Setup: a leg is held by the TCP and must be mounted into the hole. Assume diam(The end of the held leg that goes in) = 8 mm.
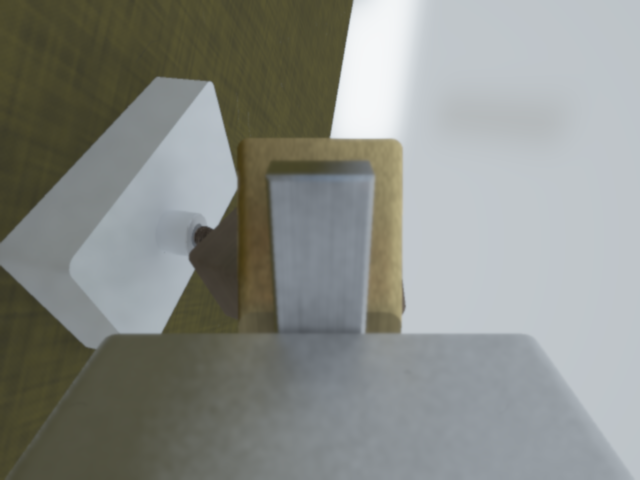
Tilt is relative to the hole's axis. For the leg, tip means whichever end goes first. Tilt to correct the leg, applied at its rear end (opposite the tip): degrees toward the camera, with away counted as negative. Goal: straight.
-21.6°
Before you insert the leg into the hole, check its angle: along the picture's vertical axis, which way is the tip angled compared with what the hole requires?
Up
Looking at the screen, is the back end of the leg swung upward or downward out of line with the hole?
downward
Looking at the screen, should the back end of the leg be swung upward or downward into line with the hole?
upward
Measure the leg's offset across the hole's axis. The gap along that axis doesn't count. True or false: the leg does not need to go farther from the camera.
False
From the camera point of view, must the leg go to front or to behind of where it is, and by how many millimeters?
To behind, 2.4 mm
